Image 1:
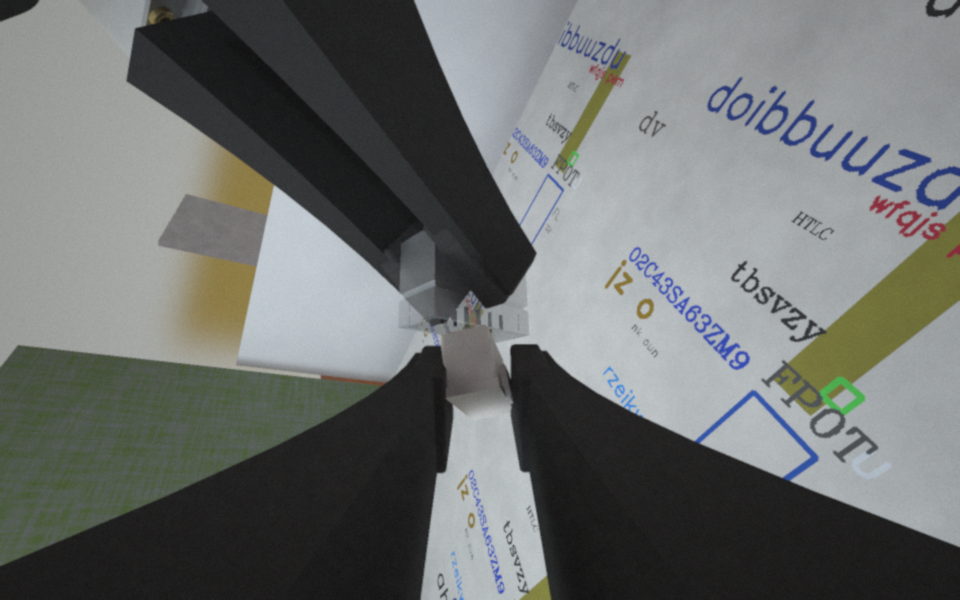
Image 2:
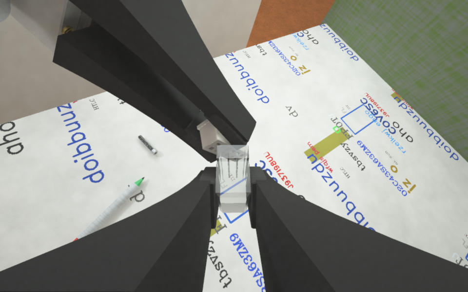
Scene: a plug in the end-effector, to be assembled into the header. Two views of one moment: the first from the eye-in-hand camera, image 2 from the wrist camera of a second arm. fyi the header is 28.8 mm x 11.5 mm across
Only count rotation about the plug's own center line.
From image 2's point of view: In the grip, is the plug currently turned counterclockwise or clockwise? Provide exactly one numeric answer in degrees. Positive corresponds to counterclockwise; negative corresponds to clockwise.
-10
